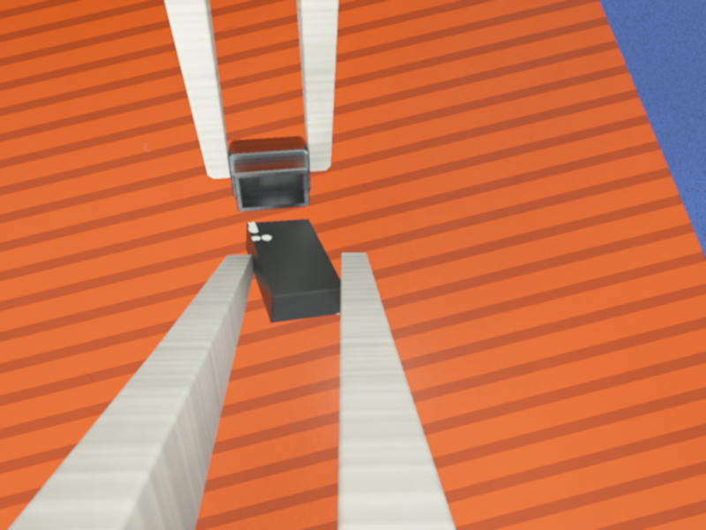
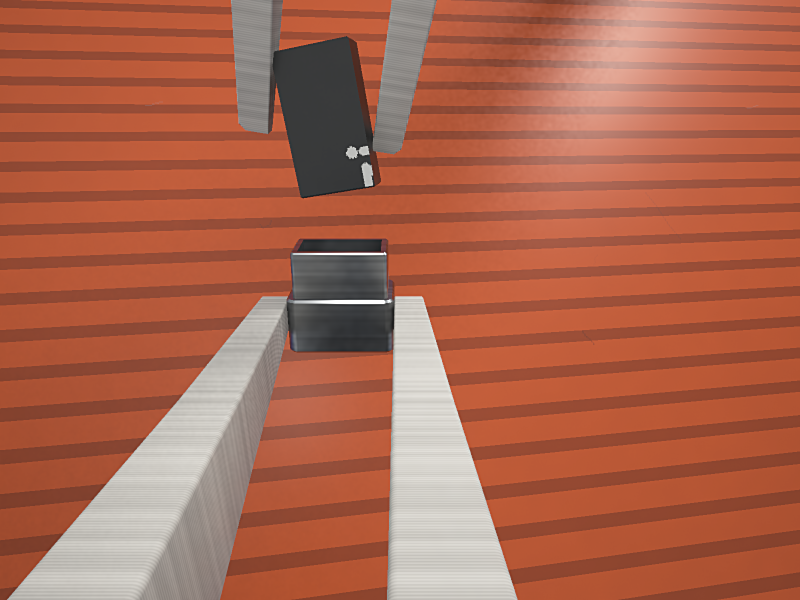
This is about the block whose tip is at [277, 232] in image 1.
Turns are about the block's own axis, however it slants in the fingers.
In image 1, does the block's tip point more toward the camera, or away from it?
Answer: Away
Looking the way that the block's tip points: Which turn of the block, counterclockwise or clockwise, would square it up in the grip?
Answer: Counterclockwise
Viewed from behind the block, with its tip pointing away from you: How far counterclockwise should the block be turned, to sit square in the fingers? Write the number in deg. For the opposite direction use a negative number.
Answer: +9.3
